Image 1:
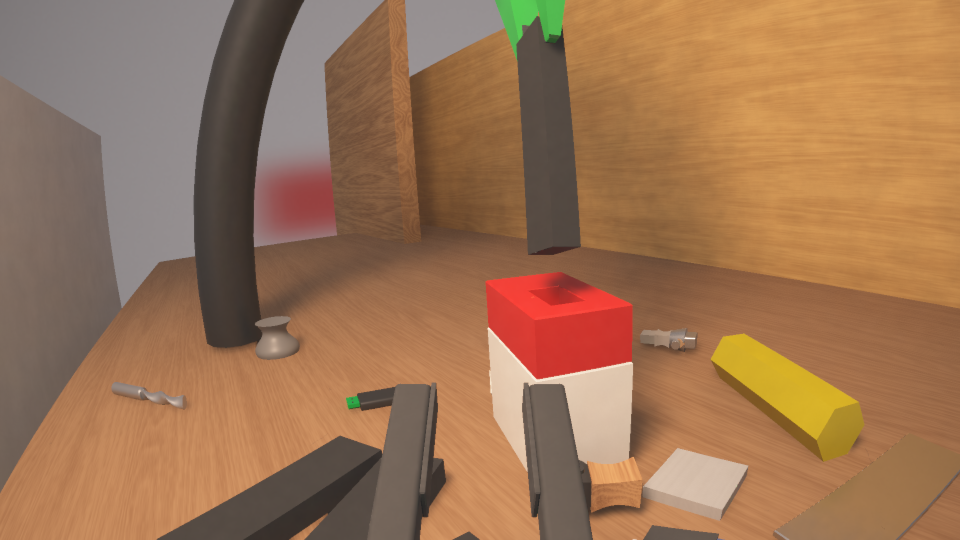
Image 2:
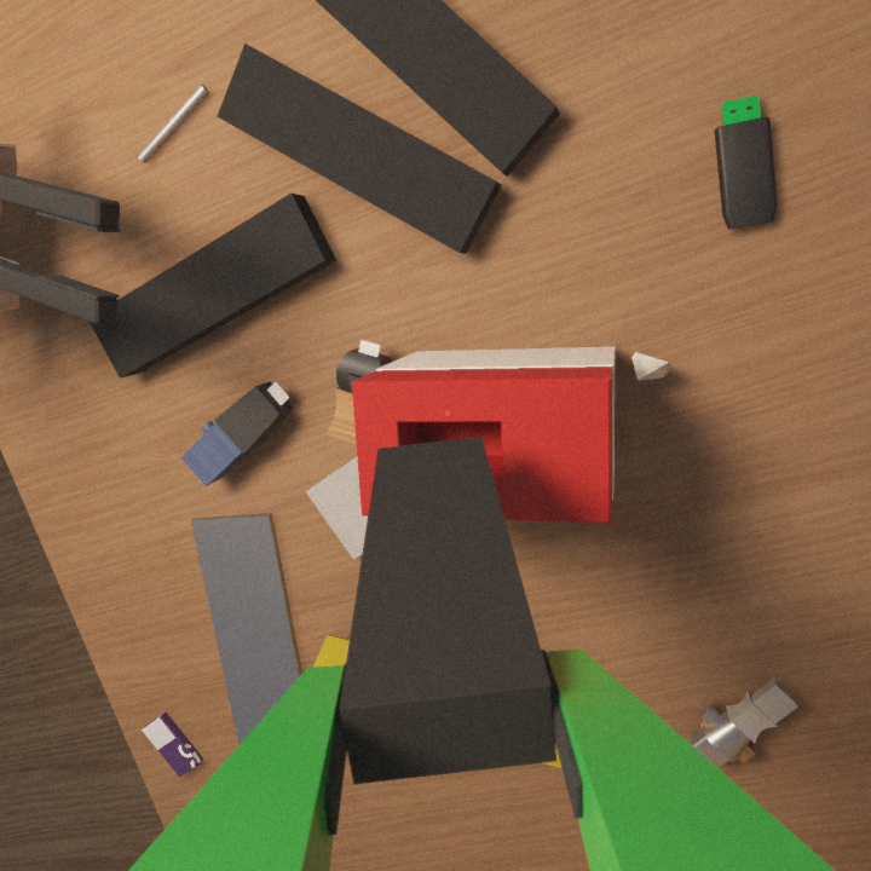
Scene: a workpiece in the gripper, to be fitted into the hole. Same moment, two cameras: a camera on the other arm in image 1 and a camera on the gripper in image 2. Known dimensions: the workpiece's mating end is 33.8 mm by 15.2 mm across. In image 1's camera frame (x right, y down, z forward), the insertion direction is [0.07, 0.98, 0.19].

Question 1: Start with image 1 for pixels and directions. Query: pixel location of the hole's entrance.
(555, 294)

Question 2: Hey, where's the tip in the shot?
(553, 251)

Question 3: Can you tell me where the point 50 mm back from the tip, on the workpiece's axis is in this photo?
(547, 158)

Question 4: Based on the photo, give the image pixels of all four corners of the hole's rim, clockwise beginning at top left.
(527, 289), (558, 285), (586, 300), (551, 305)

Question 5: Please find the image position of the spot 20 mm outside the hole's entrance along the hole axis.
(553, 257)

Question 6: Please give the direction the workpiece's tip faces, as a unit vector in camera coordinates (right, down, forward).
[0.03, 1.00, -0.08]

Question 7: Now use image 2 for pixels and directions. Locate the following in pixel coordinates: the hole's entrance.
(449, 448)

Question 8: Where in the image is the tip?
(432, 463)

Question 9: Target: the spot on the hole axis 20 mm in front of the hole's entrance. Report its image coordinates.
(436, 462)

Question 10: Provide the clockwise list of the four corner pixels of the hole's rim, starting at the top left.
(397, 422), (500, 422), (502, 474), (400, 472)

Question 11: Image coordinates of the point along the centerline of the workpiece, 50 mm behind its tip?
(436, 528)

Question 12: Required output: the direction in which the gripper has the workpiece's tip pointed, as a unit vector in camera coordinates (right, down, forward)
[-0.03, -0.31, 0.95]

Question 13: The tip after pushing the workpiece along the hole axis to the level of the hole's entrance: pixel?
(448, 447)

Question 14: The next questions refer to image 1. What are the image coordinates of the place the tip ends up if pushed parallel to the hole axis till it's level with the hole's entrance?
(554, 295)

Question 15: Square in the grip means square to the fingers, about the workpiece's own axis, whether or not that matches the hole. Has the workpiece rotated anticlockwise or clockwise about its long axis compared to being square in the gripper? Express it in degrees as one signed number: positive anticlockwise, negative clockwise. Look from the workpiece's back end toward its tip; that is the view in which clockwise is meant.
+3

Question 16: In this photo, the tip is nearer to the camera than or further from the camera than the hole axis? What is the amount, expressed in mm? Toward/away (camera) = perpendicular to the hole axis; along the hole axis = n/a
nearer, 1 mm

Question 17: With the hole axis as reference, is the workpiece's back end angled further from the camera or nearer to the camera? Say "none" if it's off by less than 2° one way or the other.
further

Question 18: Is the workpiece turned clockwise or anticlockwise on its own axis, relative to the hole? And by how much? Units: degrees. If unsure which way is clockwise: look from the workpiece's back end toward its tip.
anticlockwise, 3°
